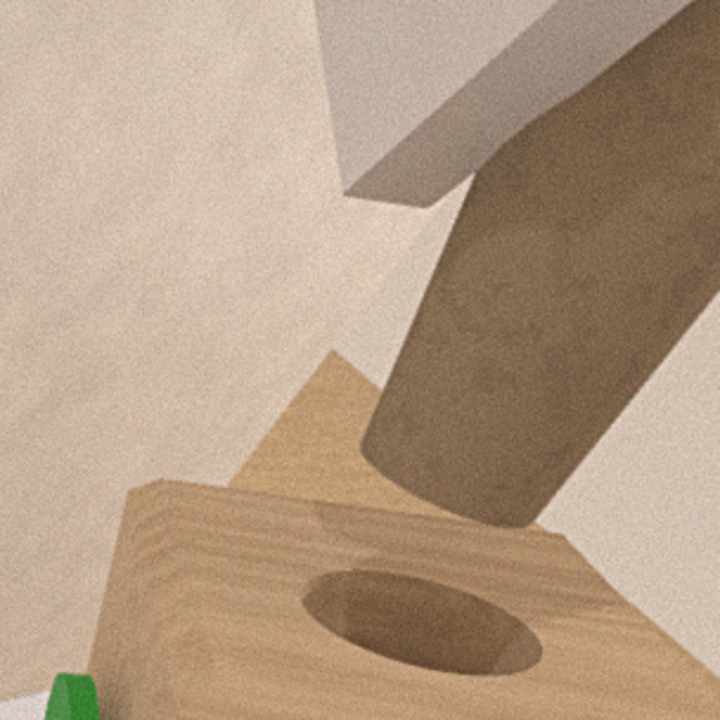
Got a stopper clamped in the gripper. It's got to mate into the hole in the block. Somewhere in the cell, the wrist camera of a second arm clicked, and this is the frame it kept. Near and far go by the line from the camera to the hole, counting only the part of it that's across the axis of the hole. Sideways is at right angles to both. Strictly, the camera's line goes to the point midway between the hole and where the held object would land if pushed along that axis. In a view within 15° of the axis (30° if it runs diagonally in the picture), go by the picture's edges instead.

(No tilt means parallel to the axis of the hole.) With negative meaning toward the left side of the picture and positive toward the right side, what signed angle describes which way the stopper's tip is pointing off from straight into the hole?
-10°
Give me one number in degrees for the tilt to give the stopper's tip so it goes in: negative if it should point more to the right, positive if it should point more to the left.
-10°
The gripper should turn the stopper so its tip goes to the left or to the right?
So the tip goes to the right.
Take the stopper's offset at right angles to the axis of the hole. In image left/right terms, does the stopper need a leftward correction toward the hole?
No
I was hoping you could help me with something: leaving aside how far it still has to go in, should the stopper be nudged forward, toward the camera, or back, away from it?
back
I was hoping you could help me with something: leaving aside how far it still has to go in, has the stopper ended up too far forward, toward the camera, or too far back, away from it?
forward
